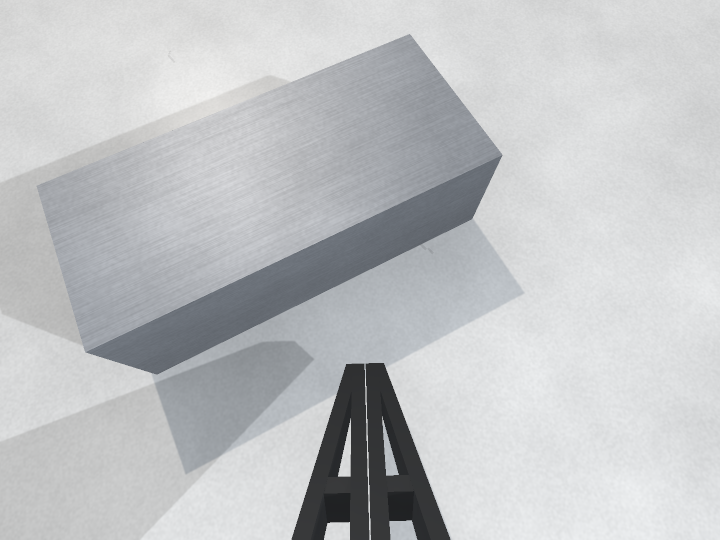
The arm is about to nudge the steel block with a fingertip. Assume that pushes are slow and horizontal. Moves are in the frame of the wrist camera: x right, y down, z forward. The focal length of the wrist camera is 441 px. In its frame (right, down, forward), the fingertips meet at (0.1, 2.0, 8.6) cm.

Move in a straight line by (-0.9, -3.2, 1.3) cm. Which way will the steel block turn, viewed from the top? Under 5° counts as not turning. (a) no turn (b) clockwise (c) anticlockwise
c

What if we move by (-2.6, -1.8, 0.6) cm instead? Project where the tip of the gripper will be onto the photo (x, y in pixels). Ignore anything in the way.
(238, 279)

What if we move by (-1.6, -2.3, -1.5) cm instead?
(269, 247)

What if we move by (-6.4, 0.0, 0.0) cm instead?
(36, 371)
